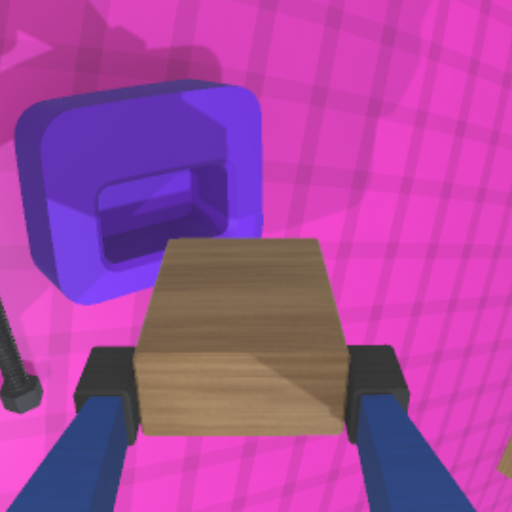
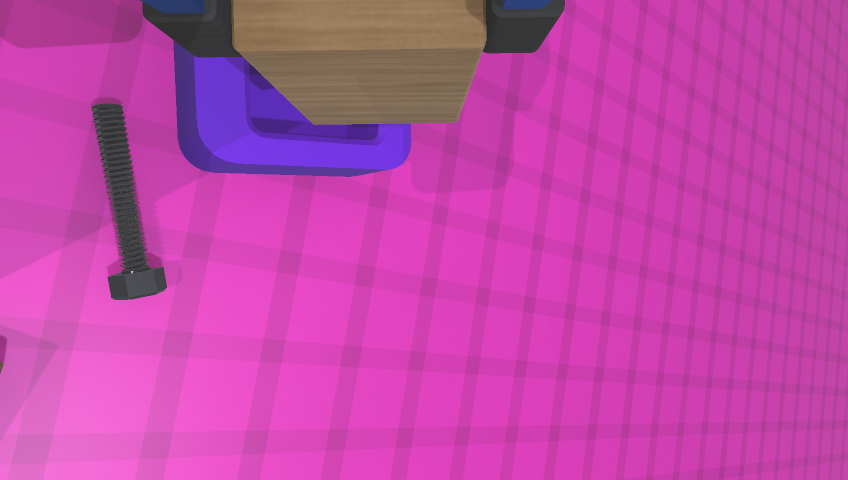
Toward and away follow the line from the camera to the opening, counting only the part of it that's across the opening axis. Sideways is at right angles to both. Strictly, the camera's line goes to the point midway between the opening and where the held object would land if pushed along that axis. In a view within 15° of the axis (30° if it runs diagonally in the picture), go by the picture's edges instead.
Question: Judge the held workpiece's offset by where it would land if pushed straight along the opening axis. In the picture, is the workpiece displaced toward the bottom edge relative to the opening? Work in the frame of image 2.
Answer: Yes
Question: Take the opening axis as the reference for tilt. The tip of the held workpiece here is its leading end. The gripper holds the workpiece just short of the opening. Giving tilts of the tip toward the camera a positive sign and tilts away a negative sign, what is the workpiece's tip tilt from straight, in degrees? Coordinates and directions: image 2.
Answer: -31.6°
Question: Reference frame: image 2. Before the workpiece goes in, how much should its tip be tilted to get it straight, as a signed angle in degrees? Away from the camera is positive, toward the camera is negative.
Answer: -31.6°
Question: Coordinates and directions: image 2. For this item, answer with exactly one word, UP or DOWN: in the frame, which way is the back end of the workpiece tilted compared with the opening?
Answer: UP
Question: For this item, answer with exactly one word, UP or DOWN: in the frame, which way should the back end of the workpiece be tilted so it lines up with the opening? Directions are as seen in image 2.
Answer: DOWN
